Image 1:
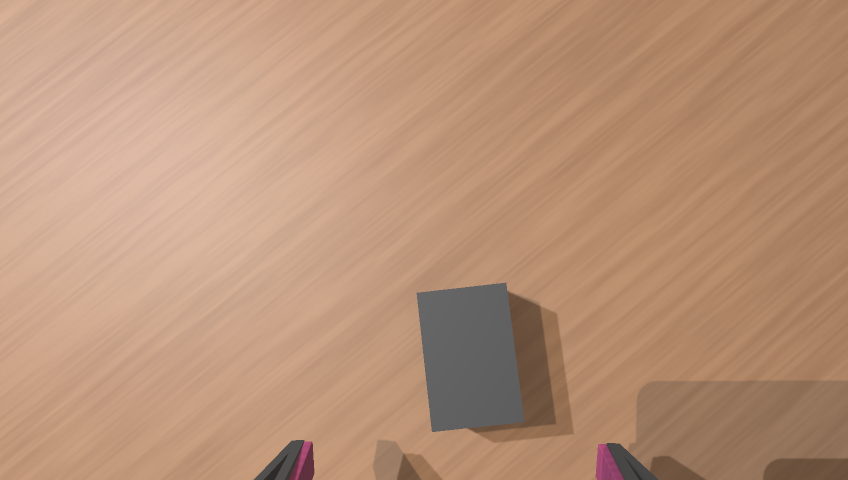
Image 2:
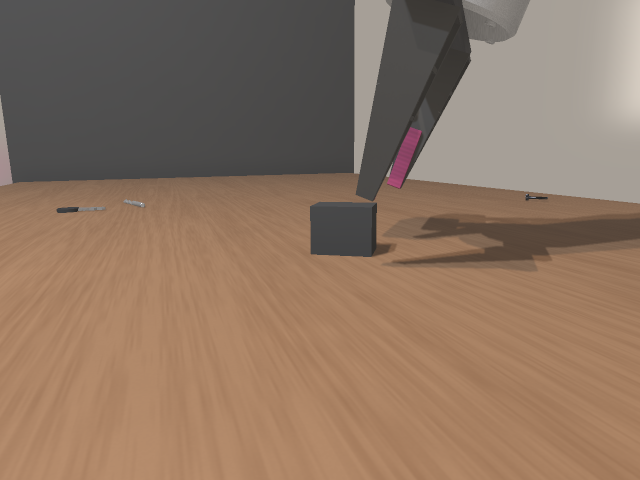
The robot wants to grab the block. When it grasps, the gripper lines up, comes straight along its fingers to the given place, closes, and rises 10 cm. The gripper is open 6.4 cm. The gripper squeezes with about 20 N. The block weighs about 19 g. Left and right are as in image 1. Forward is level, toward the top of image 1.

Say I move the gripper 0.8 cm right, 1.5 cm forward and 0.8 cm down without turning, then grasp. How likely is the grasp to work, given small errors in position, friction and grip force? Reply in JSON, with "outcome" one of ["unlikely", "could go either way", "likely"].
{"outcome": "could go either way"}
